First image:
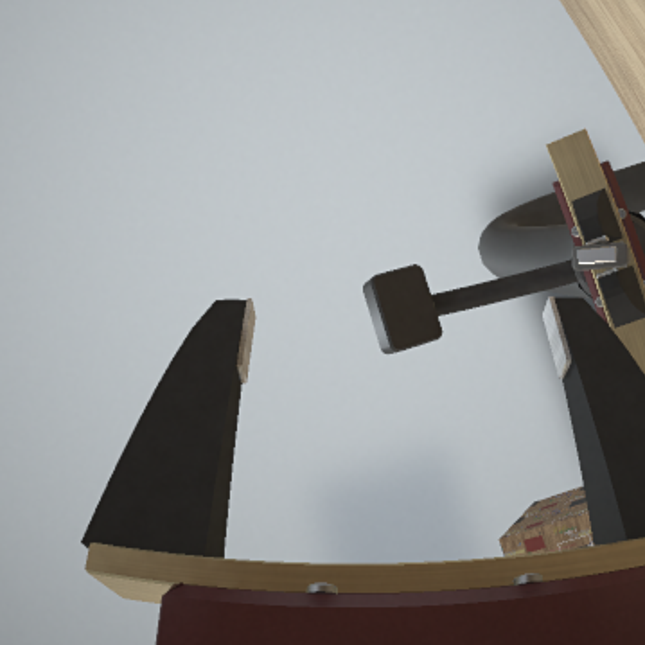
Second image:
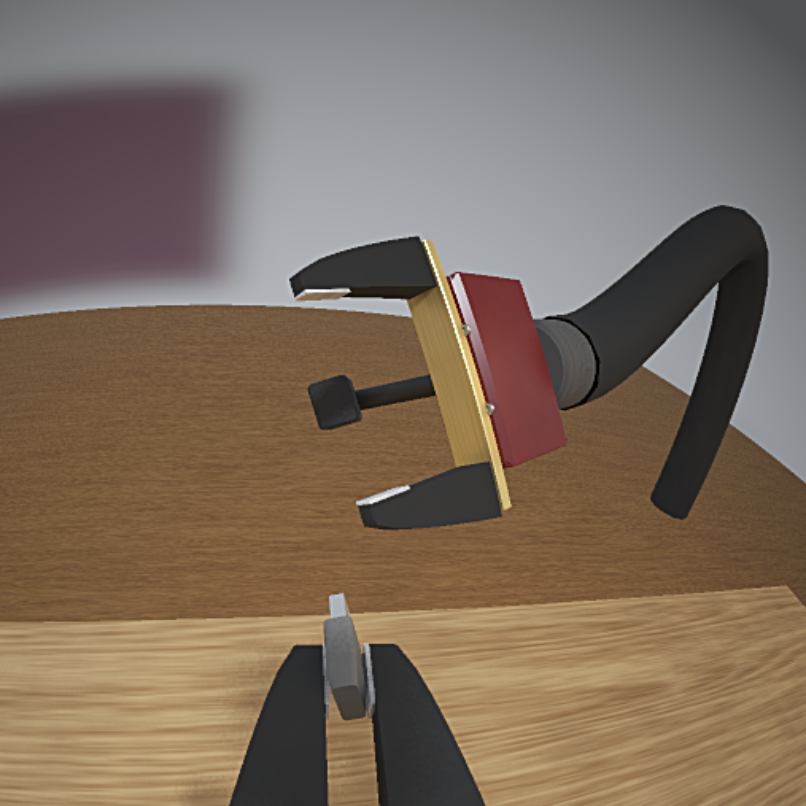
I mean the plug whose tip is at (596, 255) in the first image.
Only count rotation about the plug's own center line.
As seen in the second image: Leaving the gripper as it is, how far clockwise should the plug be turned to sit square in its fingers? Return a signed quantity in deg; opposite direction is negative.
15
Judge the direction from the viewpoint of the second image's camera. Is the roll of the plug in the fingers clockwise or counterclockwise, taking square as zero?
Counterclockwise
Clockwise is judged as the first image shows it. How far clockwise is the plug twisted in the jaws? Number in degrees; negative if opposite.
15
